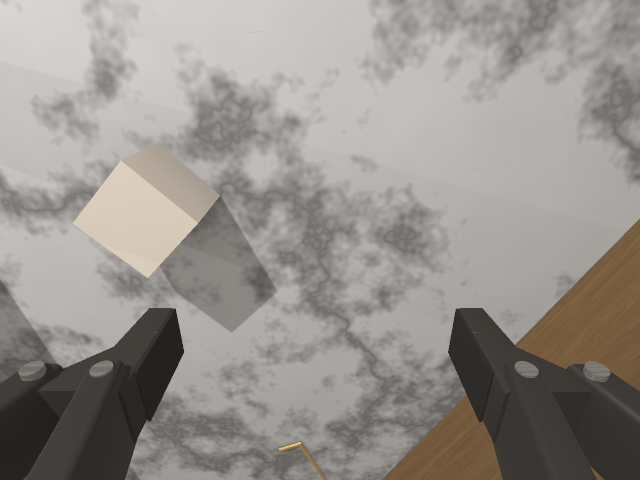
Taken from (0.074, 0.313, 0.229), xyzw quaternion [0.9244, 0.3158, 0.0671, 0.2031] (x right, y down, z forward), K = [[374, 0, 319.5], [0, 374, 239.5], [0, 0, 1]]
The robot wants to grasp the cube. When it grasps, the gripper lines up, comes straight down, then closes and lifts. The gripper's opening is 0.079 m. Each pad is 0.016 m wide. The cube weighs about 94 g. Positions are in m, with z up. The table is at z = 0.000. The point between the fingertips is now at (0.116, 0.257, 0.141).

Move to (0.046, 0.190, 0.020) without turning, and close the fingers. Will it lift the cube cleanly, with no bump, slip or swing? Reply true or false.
true

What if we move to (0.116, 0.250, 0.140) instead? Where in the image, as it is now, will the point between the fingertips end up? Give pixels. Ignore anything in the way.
(301, 342)

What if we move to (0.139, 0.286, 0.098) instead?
(411, 241)

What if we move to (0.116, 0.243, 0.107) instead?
(295, 297)
